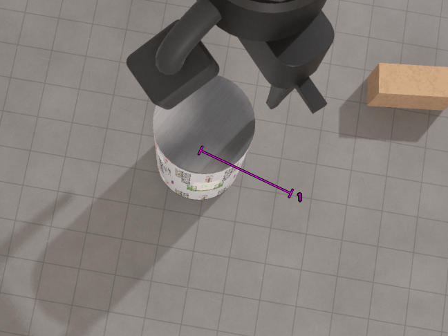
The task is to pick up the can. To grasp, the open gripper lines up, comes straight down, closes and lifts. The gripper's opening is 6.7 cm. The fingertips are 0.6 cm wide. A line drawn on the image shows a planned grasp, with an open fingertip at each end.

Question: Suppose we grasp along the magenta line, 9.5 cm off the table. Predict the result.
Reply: A finger hits the can on the way in.
